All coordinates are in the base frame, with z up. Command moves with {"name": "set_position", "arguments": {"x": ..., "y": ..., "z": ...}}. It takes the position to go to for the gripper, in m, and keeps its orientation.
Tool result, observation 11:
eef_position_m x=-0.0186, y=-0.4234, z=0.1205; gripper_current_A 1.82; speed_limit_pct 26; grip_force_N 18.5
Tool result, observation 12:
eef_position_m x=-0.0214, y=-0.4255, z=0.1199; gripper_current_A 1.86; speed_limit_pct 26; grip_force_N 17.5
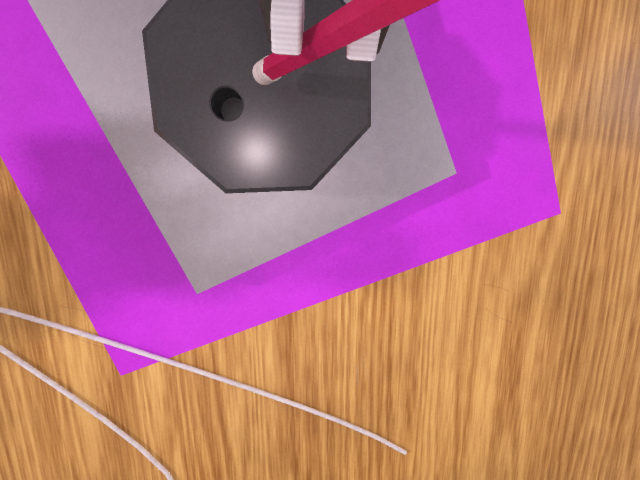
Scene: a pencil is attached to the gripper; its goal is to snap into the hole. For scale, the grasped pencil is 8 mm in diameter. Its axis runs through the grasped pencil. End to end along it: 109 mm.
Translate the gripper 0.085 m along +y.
{"name": "set_position", "arguments": {"x": -0.0214, "y": -0.3405, "z": 0.1199}}
